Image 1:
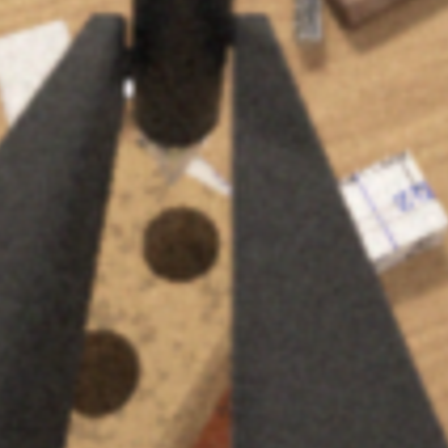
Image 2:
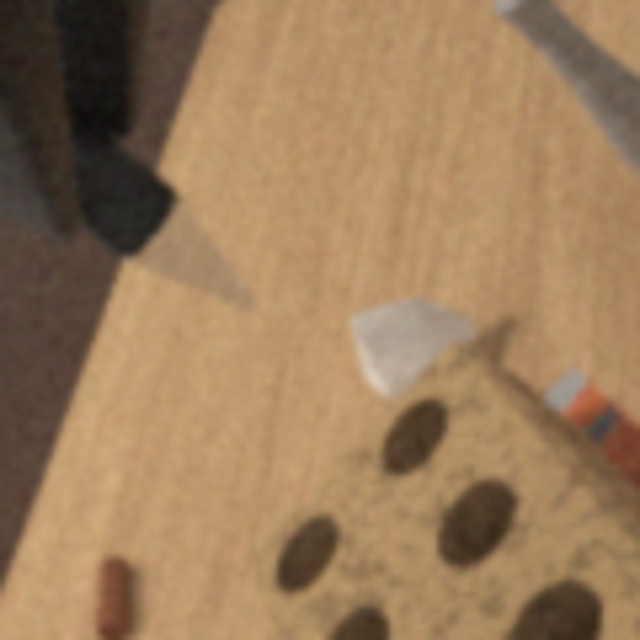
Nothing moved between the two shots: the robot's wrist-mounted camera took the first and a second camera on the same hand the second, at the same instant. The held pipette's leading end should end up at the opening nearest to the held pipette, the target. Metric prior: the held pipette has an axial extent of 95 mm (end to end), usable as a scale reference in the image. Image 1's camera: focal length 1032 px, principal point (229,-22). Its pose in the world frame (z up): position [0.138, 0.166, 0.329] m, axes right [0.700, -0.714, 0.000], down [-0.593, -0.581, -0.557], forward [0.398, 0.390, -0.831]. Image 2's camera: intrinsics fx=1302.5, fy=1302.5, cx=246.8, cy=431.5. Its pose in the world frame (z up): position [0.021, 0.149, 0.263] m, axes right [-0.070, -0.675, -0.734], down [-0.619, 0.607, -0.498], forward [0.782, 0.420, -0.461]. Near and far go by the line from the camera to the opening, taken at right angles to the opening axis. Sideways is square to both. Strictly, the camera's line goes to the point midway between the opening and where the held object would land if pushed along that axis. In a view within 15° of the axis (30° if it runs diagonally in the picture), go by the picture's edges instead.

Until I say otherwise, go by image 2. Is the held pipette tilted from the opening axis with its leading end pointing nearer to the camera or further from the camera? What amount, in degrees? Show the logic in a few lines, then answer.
If it were straight, the held pipette would be seen about 66° from end-on
It's seen about 72° from end-on
Its back end leans 72 - 66 = 6° further from the camera, so its leading end points nearer to the camera
So: nearer, 6°
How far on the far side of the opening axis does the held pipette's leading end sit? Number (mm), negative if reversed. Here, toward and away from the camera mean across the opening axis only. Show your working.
Image 2: leading end at (251,305), opening at (414,436)
Image 1: leading end at (171,178), opening at (181,244)
Let g be the gap along the axis, d the offset away from image 2's camera, and s the offset downward in image 2
s ≈ -1.3 mm
In image 2 it looks 29.0 mm out along the axis: 0.83 g + 0.55 d = 29.0
In image 1 it looks 9.4 mm out along the axis: 0.34 g + 0.82 d + 0.46 s = 9.4
Solving: g = 37.0 mm, d = -3.2 mm
So: -3.2
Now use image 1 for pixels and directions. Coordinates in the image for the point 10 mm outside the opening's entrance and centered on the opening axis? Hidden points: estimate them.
(178,223)
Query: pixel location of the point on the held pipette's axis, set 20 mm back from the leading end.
(176,104)
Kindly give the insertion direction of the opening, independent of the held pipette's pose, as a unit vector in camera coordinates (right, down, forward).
[0.00, 0.56, 0.83]
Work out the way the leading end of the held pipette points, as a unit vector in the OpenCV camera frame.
[-0.07, 0.63, 0.77]
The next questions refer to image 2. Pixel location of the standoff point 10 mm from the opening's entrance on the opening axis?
(369,403)
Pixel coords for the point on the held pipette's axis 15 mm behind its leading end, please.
(169,240)
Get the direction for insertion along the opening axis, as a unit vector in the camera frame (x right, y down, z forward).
[0.73, 0.50, 0.46]
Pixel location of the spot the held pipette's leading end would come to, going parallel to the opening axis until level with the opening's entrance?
(427,436)
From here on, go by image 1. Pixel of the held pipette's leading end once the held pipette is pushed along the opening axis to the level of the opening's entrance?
(181,261)
